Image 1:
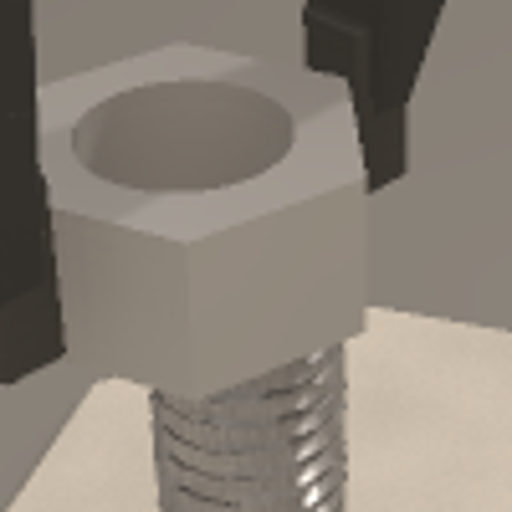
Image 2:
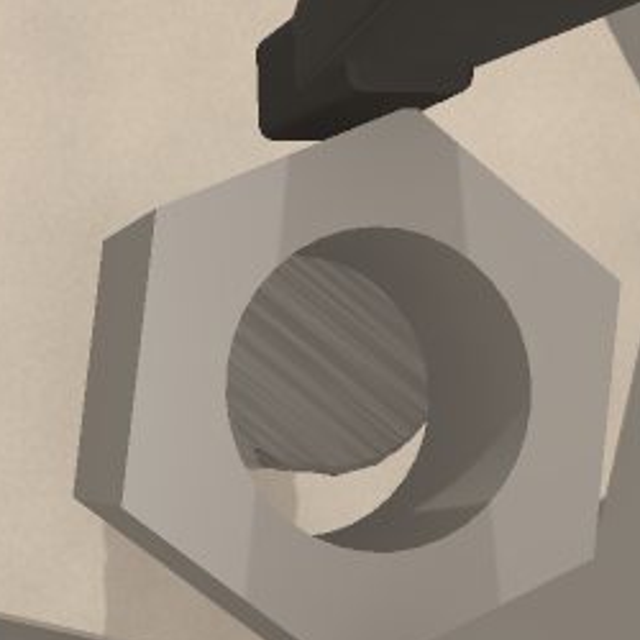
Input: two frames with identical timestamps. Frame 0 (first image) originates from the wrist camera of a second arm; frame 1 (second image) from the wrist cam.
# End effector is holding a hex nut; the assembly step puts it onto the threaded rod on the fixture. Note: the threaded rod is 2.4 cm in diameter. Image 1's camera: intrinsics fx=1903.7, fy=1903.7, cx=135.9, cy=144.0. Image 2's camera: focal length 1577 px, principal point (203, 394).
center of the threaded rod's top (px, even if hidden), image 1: (243, 297)
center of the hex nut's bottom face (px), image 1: (190, 285)
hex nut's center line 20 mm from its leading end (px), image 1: (182, 136)
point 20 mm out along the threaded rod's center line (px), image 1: (237, 150)
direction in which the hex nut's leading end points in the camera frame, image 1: [0.06, 0.86, 0.50]
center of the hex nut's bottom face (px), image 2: (298, 395)
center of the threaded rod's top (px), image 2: (334, 346)
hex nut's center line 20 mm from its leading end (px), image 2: (380, 389)
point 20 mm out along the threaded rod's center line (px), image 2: (420, 334)
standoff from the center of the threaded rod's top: 1.8 mm
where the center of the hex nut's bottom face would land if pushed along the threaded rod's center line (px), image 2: (292, 396)
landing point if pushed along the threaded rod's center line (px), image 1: (191, 297)
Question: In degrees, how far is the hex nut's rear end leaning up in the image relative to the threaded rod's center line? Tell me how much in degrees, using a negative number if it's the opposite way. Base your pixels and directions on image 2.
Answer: 1
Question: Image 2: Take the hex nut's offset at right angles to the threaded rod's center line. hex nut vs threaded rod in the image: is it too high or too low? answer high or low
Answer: low
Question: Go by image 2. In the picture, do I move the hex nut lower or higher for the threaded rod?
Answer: Move it higher in the picture.
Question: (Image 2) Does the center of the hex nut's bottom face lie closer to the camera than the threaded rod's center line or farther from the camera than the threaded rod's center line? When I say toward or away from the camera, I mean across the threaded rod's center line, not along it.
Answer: closer
